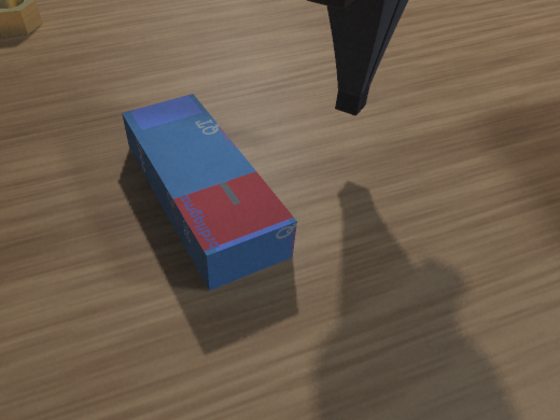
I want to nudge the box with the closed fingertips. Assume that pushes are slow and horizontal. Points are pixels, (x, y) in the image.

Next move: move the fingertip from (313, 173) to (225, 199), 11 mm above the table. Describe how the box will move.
It slides, and turns clockwise by about 20° (seen from above).
